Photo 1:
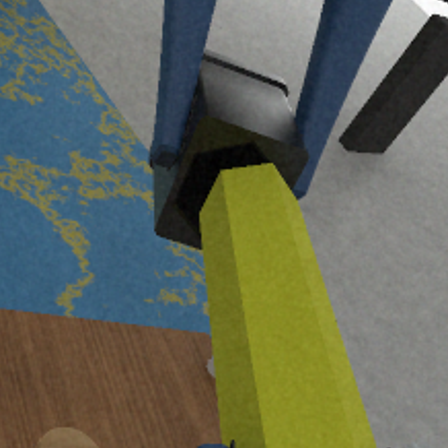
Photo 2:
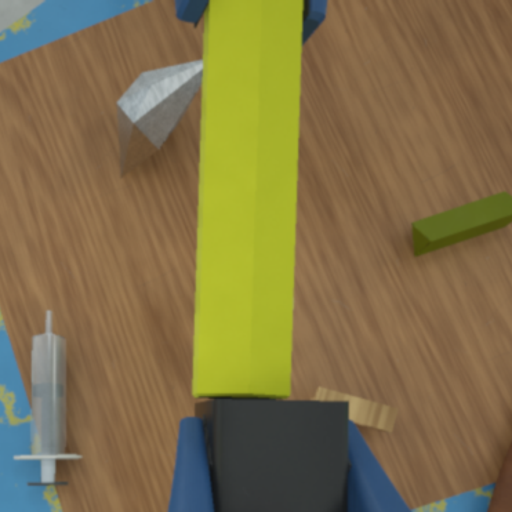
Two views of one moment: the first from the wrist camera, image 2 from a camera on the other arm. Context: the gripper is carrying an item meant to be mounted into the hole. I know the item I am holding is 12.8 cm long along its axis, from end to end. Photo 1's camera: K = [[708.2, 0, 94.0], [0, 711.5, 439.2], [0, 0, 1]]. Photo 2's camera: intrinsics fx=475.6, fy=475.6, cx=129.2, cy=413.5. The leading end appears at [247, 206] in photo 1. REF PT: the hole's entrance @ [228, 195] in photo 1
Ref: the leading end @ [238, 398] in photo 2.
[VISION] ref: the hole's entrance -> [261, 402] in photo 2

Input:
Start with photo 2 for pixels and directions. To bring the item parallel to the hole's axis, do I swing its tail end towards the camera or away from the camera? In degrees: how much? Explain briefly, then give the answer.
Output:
Leading end at [238, 398]
50 mm back along its center line: [243, 234]
If it were straight, that would be at [240, 235]
The difference has a component of 0.2 px towards the camera
At about 1.22 px/mm, that's 0.2 / 1.22 = 0.2 mm
Its tail end leans asin(0.2 / 50) = 0° that way
Answer: 0°

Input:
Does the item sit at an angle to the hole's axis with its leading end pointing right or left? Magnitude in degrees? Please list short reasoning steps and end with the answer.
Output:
Leading end at [238, 398]
50 mm back along its center line: [243, 234]
If it were straight, that would be at [240, 235]
The difference has a component of 2.9 px right
At about 3.36 px/mm, that's 2.9 / 3.36 = 0.9 mm
Its tail end leans asin(0.9 / 50) = 1° that way, so its leading end points left
Answer: 1° left

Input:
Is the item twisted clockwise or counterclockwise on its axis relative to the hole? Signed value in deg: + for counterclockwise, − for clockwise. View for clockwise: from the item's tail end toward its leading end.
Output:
-2
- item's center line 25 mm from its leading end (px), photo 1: [255, 245]
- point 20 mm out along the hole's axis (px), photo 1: [234, 226]
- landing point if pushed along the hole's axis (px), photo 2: [238, 402]
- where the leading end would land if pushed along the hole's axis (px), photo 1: [247, 204]
